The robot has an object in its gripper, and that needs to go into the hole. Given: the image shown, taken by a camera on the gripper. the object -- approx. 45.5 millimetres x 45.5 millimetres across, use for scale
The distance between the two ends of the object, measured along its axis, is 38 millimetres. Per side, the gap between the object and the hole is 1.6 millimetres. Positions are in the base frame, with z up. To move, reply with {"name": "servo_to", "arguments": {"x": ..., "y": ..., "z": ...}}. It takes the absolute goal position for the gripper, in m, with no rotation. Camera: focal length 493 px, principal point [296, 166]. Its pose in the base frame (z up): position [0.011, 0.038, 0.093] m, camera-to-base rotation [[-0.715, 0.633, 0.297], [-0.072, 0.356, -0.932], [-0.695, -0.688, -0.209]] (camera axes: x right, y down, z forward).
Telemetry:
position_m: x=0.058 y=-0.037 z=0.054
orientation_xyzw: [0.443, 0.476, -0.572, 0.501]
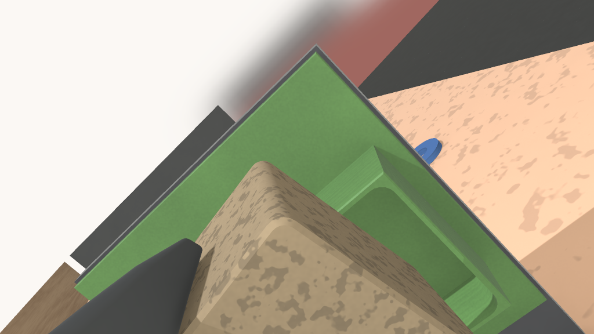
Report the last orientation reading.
[0.443, 0.476, -0.572, 0.501]
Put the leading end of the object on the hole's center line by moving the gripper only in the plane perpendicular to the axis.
{"name": "servo_to", "arguments": {"x": 0.051, "y": -0.037, "z": 0.027}}
